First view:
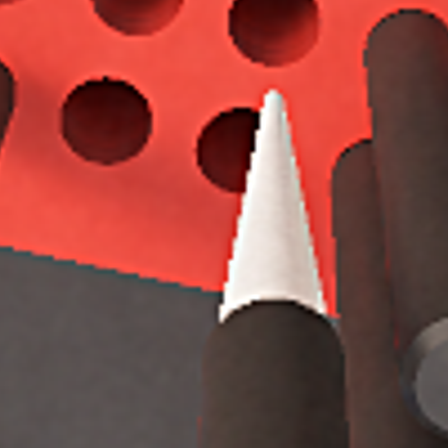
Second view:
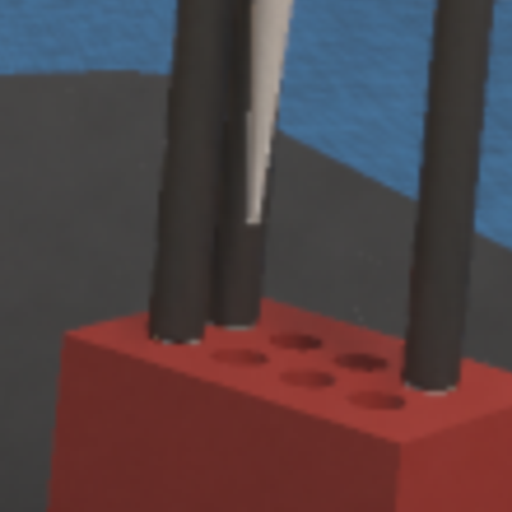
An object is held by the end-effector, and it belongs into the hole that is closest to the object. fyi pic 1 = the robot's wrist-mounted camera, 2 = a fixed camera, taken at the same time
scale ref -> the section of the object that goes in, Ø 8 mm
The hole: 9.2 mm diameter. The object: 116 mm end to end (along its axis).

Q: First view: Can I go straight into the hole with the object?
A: Yes. It's lined up and straight, so guide it straight in.
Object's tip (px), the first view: (273, 100)
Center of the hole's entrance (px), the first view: (274, 22)
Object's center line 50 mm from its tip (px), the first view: (273, 369)
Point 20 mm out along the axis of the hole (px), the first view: (274, 94)
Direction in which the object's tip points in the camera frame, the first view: [-0.04, -0.23, 0.97]
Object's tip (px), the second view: (252, 222)
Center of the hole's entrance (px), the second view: (240, 357)
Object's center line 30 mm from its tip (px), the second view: (269, 34)
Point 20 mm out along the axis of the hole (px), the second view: (251, 232)
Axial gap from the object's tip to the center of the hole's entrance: 21.5 mm
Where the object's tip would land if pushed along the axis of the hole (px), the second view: (240, 357)
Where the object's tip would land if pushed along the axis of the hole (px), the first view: (274, 22)
